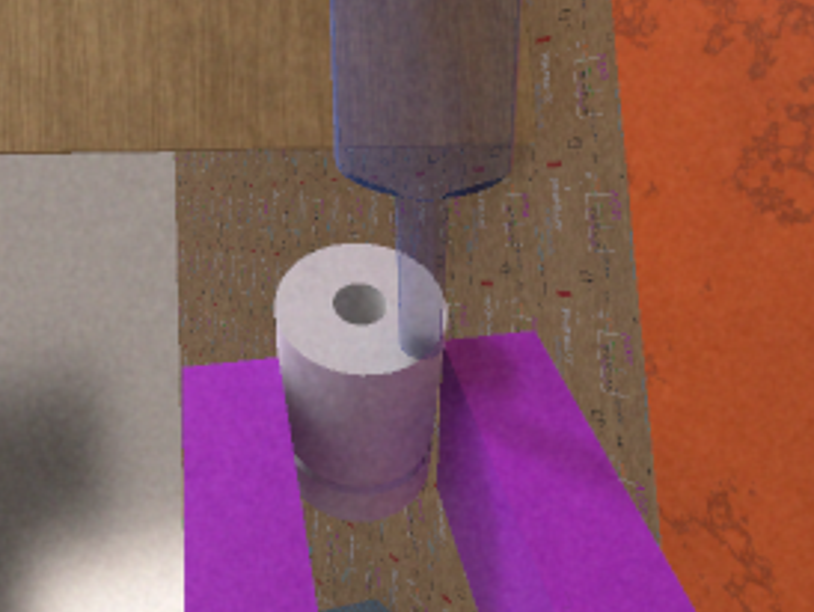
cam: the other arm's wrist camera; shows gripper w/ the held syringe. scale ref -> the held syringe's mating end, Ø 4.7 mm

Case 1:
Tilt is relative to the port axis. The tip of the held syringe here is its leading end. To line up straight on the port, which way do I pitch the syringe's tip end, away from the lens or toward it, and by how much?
Away from the lens, 12°
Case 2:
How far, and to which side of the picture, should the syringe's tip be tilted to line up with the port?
3° to the left
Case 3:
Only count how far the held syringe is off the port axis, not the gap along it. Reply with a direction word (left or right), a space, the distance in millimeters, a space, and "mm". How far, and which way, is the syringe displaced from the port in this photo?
right 6.0 mm
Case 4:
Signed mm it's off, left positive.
-6.0 mm
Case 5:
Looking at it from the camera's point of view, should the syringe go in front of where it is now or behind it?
behind
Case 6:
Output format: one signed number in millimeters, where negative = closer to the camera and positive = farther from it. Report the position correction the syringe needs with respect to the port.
4.9
